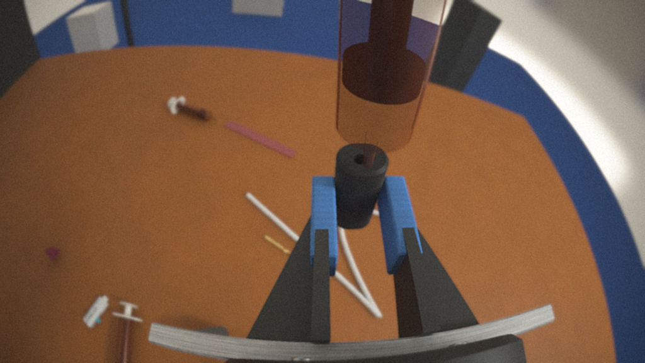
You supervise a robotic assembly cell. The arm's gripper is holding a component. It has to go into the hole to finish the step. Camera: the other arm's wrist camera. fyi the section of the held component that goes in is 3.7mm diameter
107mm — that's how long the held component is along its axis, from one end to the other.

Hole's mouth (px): (360, 159)
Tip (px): (367, 164)
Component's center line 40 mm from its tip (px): (388, 31)
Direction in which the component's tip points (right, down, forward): [0.01, 0.61, 0.79]
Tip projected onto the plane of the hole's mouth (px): (366, 168)
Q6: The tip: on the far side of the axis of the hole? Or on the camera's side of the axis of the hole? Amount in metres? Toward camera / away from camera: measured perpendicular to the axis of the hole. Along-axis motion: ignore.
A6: Camera's side, 0.003 m
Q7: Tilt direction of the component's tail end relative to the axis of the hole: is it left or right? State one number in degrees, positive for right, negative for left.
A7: -1
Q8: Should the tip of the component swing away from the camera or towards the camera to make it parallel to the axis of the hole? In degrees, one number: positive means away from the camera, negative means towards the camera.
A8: 1
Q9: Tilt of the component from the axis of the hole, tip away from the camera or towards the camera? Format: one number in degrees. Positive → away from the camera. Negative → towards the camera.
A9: -1
